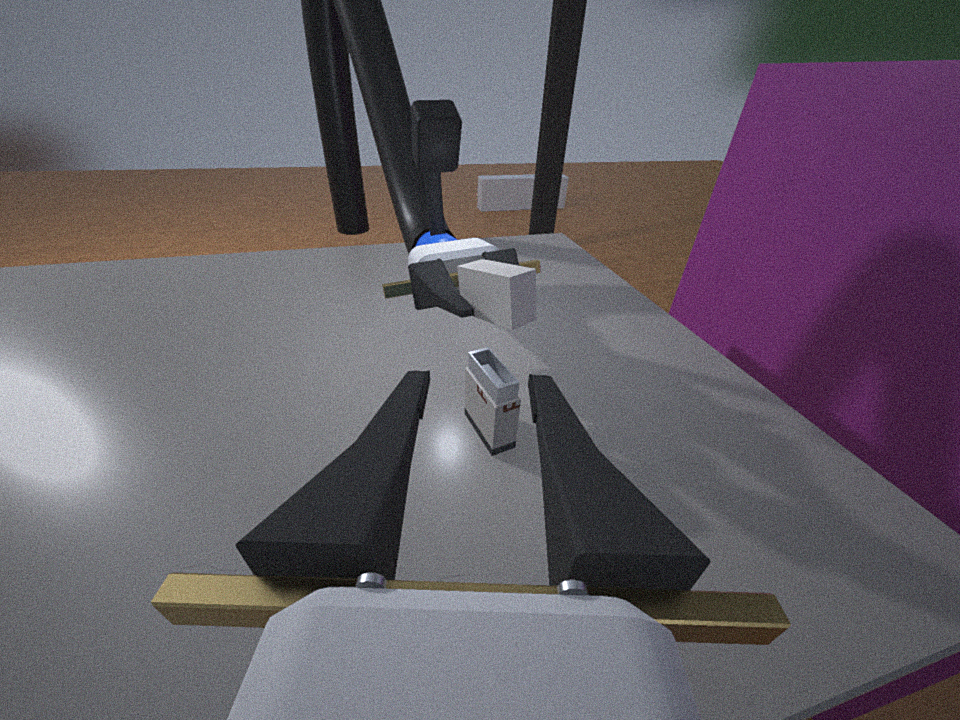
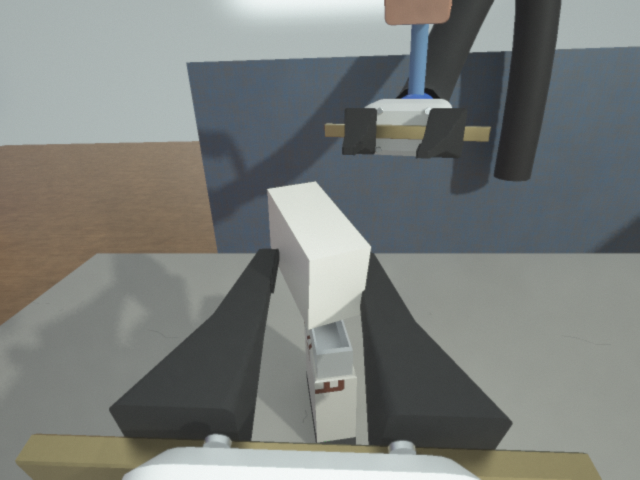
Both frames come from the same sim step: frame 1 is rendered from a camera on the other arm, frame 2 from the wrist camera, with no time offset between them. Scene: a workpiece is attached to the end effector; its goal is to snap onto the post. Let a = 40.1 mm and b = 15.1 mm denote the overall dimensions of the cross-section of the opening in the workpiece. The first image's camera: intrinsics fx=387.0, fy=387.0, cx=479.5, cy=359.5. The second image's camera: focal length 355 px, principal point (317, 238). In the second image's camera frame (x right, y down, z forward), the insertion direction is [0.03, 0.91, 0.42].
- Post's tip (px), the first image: (492, 366)
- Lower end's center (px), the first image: (497, 316)
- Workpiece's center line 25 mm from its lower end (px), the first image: (495, 274)
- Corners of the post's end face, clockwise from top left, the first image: (468, 352), (488, 347), (519, 382), (497, 388)
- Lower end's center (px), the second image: (311, 279)
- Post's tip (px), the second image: (326, 321)
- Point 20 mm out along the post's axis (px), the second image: (325, 282)
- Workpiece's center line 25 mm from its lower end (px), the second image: (312, 224)
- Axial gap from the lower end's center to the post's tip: 27.9 mm
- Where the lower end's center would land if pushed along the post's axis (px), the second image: (313, 338)
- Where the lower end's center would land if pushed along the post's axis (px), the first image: (495, 355)

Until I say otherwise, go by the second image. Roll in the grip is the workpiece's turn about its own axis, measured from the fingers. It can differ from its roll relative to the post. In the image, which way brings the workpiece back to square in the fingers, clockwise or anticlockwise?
clockwise

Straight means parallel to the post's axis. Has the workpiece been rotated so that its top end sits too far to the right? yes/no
yes

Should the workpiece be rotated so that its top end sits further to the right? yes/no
no

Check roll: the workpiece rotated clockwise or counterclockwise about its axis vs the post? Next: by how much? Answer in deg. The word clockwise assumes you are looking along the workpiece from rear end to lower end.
Counterclockwise, 14 degrees

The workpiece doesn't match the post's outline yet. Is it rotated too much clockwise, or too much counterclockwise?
It's rotated too much counterclockwise.

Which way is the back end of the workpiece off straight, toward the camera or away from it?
Toward the camera, by 11°.

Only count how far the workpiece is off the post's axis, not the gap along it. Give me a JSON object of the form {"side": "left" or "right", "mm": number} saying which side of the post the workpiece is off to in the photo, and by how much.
{"side": "left", "mm": 5.7}

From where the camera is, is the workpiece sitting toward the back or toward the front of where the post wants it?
front

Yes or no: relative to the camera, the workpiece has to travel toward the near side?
No

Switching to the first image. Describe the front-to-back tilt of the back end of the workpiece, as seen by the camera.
Leaning away from the camera

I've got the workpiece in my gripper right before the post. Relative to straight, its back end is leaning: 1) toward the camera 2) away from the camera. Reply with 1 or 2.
2
